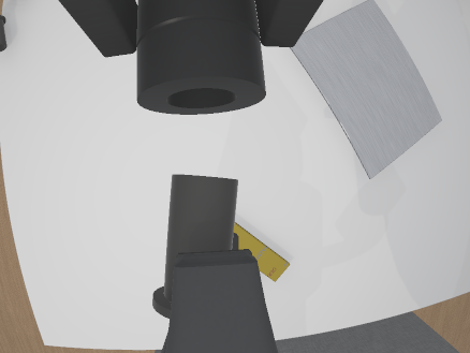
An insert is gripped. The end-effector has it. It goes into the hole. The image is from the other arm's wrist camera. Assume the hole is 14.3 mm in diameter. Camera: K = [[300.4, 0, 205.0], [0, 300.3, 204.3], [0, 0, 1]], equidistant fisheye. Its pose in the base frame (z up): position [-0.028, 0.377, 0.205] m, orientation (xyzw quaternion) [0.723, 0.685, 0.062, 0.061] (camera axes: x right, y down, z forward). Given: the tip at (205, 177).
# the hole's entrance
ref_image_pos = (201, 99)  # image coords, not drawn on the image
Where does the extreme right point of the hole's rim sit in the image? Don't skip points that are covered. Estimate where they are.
(236, 97)

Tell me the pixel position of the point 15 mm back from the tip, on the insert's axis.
(199, 248)

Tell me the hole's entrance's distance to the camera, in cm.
6.2 cm

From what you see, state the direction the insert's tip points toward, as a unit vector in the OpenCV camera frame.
[0.08, -0.99, -0.07]

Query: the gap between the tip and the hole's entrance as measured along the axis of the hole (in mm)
16 mm

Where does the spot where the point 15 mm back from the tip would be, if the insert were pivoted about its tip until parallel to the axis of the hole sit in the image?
(209, 249)

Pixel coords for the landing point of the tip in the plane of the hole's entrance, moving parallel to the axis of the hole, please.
(201, 101)

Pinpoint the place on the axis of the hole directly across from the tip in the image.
(205, 176)

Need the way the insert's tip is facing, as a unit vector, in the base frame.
[-0.98, 0.14, -0.10]

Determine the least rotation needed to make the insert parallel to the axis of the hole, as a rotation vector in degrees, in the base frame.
[-1, 0, 8]

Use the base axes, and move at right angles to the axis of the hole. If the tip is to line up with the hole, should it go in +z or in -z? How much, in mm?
+z, 2 mm
